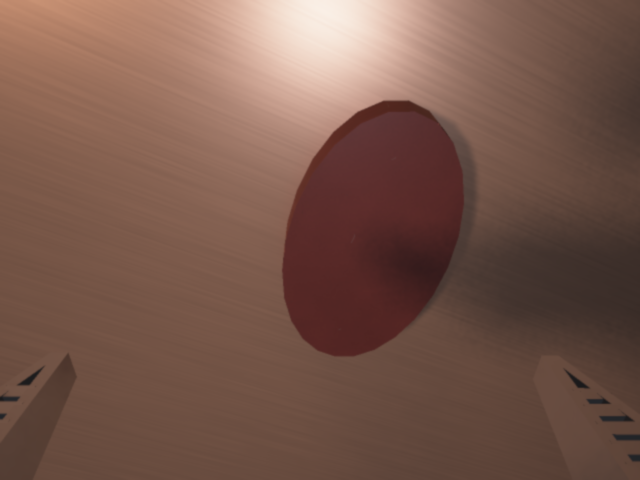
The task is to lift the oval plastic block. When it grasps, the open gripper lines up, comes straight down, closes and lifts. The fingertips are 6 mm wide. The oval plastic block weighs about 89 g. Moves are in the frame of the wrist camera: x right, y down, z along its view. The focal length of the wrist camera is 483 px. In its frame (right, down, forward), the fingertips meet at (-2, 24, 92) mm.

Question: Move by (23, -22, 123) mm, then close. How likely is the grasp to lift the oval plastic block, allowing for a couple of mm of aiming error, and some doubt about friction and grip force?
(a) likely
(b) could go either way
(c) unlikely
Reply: a

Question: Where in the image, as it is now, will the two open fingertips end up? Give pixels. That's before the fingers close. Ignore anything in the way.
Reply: (266, 244) and (464, 246)

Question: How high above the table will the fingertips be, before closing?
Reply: 5 mm
